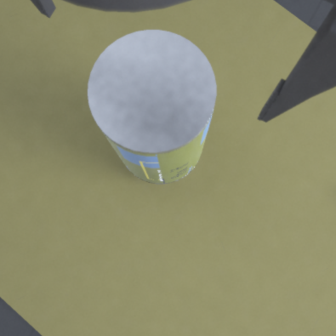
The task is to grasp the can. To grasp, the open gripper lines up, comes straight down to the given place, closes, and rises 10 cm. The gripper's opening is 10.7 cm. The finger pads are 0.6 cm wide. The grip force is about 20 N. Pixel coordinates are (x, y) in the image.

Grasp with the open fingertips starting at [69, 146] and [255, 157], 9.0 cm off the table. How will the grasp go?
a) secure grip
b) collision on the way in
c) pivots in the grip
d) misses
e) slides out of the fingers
e
